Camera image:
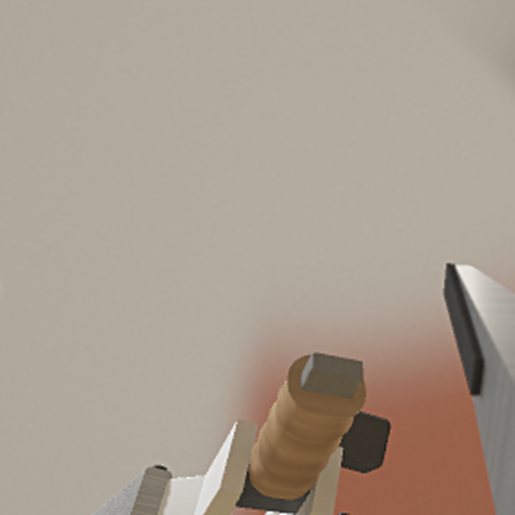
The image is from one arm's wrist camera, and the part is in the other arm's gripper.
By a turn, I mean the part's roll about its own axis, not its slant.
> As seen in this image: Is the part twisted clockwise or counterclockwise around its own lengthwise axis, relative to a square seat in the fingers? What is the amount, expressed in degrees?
7° counterclockwise
